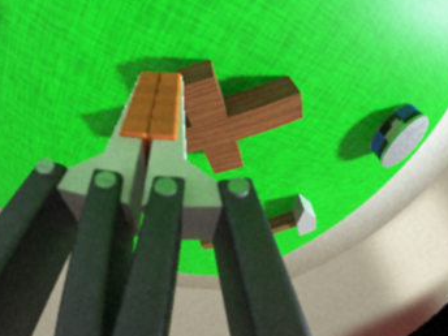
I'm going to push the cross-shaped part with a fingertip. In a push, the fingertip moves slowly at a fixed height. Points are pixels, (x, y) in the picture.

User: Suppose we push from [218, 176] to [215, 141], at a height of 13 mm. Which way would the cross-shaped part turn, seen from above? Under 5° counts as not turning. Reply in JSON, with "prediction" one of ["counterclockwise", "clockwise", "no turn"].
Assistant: {"prediction": "no turn"}
